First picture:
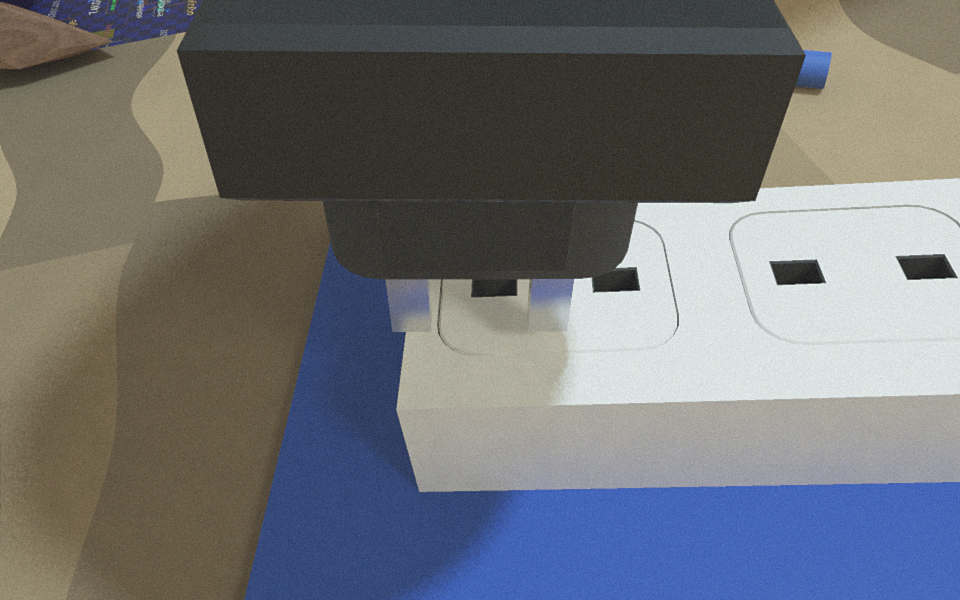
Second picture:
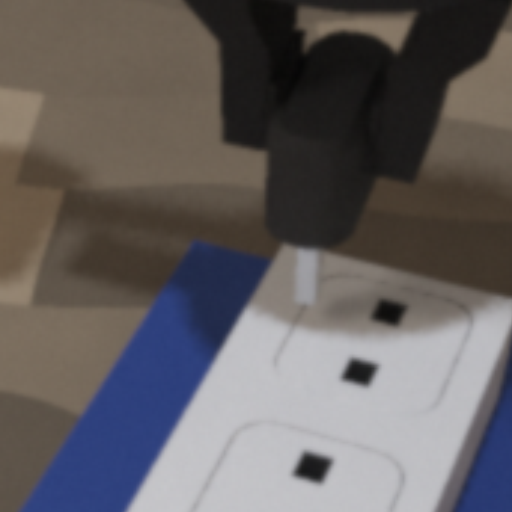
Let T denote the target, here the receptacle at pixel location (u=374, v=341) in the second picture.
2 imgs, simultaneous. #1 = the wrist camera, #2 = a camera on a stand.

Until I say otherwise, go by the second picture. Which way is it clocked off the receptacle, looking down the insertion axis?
Counterclockwise
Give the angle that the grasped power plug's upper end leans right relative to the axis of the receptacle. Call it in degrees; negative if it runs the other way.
-3.9
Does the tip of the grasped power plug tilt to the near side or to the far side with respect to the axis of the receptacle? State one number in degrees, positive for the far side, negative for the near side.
4.7
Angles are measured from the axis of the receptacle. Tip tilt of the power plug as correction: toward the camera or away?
As correction, the tip should be tilted 4.7° toward the camera.
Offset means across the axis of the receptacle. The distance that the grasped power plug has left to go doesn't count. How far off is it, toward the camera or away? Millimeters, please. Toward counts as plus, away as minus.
-15.4 mm
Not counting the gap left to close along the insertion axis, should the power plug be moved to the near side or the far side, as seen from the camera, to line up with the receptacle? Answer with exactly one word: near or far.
near
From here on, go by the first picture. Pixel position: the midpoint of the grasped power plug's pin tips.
[479, 324]
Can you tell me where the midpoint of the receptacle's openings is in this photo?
[554, 282]
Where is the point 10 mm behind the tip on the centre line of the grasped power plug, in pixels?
[479, 283]
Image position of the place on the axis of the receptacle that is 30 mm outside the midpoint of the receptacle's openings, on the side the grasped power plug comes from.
[551, 146]
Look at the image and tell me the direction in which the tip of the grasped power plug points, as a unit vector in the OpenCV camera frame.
[0.00, 0.65, 0.76]
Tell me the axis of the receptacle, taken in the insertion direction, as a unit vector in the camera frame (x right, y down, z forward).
[0.09, 0.69, 0.72]
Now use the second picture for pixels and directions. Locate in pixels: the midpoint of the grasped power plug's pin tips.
[322, 263]
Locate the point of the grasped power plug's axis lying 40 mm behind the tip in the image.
[332, 106]
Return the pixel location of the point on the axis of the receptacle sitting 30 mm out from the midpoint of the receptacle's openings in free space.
[396, 221]
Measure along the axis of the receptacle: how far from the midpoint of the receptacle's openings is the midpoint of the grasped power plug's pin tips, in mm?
6.7 mm
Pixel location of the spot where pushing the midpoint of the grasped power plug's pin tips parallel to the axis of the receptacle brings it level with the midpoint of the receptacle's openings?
[319, 289]
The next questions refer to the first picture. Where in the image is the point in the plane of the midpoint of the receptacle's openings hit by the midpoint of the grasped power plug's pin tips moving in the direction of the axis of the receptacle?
[483, 350]
